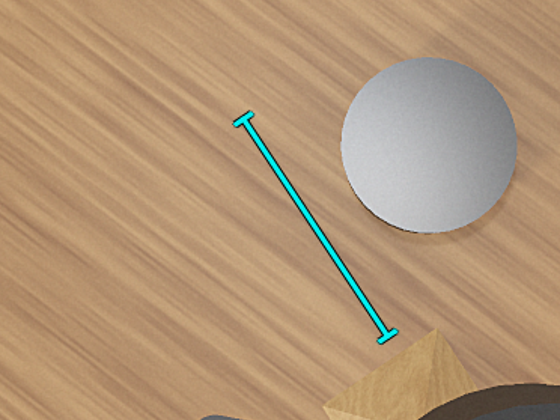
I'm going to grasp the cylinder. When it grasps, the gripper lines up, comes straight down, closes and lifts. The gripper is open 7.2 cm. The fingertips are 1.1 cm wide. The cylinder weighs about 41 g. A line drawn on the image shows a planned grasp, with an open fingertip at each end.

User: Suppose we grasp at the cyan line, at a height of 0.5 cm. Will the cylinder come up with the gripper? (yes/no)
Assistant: no
